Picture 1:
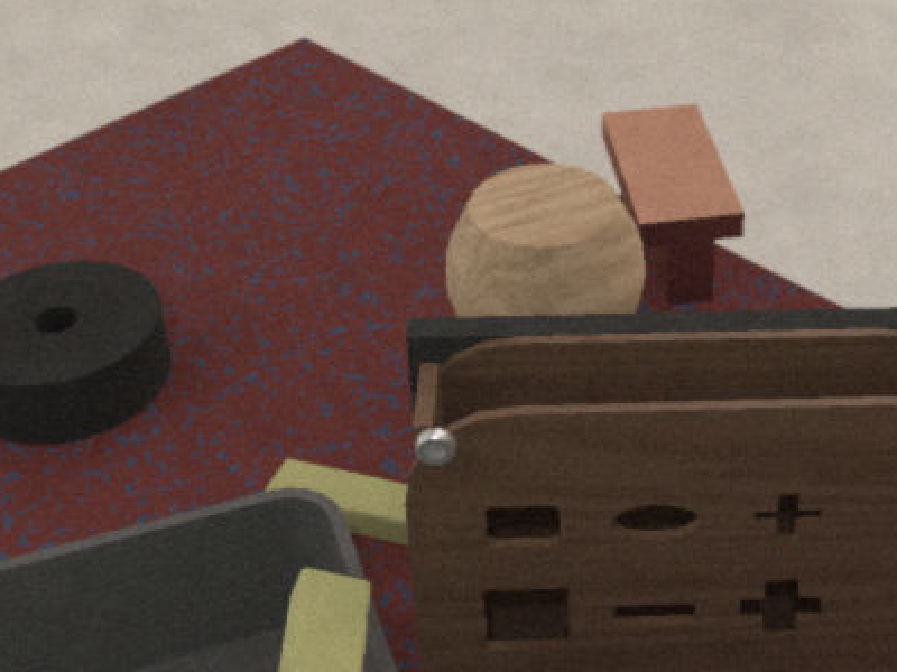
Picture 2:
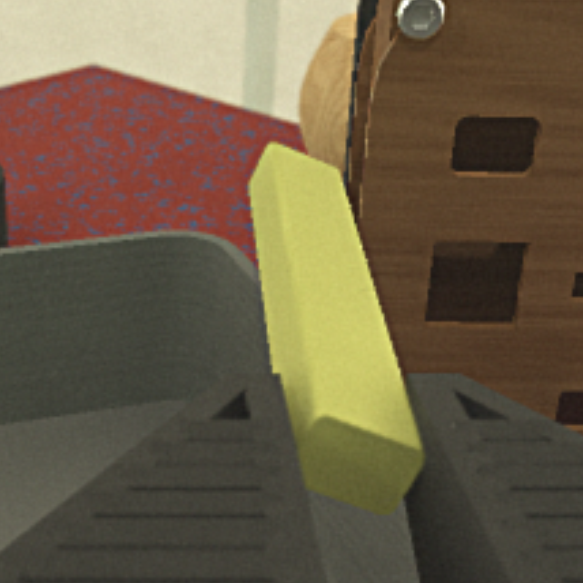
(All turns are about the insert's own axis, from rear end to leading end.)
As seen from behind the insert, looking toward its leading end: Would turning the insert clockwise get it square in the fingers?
no

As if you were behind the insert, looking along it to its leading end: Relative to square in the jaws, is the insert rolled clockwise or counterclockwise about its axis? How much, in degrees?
23° clockwise

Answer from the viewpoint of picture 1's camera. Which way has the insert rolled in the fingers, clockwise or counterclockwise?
clockwise

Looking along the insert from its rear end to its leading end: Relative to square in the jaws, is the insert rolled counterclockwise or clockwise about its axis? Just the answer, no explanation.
clockwise
